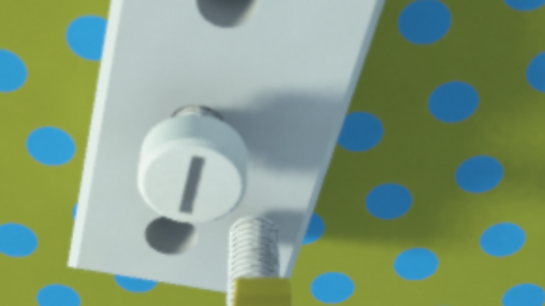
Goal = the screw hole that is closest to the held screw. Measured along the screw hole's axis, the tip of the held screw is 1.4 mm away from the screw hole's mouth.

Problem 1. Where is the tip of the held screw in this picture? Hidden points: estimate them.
(254, 233)

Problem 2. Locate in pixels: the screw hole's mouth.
(171, 235)

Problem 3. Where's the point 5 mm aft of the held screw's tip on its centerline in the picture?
(253, 262)

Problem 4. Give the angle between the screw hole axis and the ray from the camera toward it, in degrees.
42°

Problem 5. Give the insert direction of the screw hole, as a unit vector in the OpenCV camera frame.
[-0.01, -0.63, 0.78]

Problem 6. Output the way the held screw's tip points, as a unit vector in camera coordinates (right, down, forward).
[-0.01, -0.63, 0.78]

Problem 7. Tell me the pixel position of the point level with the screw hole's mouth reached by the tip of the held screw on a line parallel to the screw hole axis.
(254, 225)

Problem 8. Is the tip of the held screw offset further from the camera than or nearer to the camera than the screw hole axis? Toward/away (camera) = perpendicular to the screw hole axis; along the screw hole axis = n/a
Nearer

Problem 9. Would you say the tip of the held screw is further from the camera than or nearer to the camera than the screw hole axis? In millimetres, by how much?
Nearer, 2.3 mm
